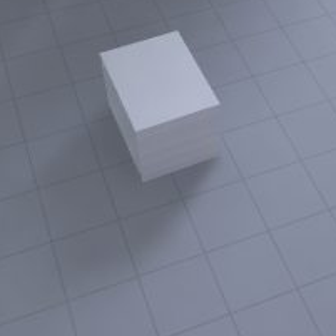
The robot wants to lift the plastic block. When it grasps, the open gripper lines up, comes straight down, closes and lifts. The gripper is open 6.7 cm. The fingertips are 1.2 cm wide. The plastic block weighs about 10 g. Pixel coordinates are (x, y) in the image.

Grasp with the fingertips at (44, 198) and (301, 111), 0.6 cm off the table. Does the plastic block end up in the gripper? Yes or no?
Yes
